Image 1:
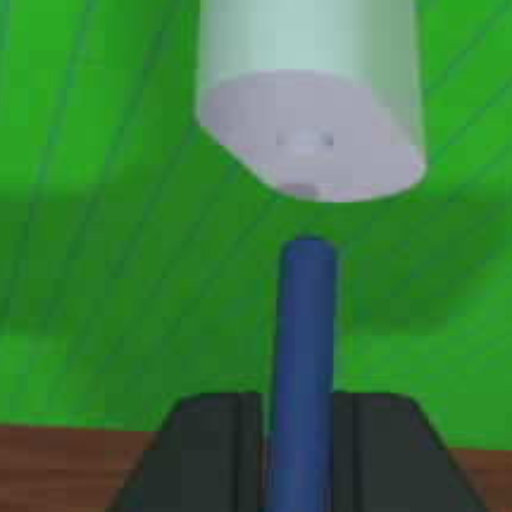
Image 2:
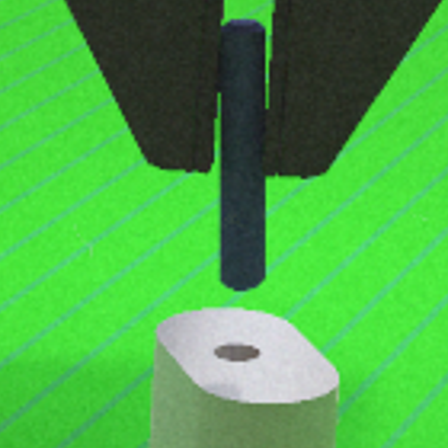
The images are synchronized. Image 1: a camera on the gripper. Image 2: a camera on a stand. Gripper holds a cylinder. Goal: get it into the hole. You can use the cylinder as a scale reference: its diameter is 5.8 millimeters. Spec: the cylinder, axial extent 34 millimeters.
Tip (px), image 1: (308, 242)
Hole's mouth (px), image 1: (305, 142)
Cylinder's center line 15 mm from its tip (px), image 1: (301, 393)
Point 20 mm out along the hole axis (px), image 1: (307, 337)
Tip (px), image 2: (242, 286)
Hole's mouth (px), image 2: (236, 352)
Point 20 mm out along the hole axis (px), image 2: (245, 201)
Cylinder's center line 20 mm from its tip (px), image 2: (242, 129)
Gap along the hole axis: 0.010 m
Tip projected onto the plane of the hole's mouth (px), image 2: (237, 360)
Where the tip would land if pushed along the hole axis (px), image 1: (307, 153)

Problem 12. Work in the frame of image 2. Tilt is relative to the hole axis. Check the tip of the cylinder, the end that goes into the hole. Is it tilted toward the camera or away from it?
Toward the camera

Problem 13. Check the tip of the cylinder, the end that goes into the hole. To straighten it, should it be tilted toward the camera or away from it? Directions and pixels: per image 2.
Away from it

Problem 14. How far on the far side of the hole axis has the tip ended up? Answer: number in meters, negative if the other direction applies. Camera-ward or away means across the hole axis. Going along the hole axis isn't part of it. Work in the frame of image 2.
-0.003

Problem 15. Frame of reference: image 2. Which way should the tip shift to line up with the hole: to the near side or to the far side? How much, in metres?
0.003 m to the far side

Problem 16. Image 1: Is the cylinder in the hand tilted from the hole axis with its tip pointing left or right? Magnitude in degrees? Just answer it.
3° right

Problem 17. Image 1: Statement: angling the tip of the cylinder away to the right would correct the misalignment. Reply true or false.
false

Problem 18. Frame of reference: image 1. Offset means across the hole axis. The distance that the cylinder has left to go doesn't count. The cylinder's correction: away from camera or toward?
Toward the camera.

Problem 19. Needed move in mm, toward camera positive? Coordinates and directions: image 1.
3 mm
